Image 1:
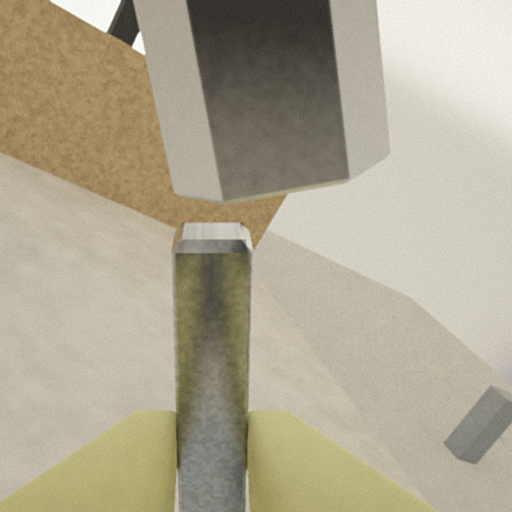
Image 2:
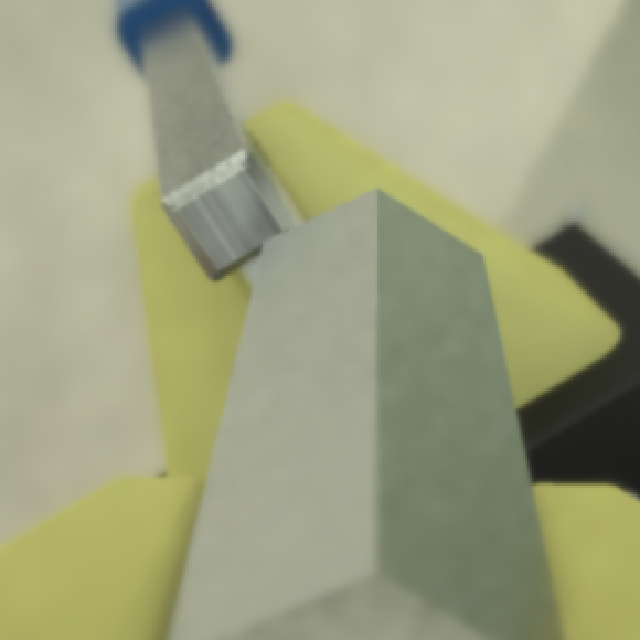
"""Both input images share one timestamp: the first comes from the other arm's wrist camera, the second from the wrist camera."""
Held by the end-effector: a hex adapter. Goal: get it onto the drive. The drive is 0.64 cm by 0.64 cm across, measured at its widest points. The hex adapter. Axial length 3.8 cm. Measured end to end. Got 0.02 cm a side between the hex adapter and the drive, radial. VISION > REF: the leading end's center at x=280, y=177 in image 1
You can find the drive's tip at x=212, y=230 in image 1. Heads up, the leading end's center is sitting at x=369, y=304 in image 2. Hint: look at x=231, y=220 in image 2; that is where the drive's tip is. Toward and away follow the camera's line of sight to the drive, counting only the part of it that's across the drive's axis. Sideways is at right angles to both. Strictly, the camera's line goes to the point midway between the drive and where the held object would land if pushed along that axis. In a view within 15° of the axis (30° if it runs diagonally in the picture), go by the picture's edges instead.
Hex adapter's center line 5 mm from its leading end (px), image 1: x=269, y=99
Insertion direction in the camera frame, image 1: [0.00, 0.92, 0.39]
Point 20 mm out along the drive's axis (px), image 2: x=267, y=338
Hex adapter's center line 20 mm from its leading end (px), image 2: x=366, y=479
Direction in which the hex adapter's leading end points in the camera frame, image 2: [0.03, -0.31, 0.95]
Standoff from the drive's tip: 5.7 mm
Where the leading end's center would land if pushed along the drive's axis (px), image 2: x=352, y=273
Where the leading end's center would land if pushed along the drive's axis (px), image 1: x=277, y=258
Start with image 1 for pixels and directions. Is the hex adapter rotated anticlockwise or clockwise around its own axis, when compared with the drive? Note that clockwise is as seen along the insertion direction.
Clockwise
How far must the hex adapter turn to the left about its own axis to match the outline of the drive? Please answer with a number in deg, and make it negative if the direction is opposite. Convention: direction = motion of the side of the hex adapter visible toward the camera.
-33.0
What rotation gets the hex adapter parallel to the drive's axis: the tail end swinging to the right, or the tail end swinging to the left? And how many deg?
11.0° right
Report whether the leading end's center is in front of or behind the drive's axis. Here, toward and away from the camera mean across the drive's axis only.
In front
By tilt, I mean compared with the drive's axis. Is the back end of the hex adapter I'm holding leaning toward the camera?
No.
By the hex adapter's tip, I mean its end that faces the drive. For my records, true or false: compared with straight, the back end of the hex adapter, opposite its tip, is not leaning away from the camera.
False
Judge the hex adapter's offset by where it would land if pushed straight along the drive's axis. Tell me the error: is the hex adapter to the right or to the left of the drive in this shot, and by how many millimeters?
To the right, 4.9 millimeters
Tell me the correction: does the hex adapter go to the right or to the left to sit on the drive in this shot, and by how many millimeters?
To the left, 4.9 millimeters
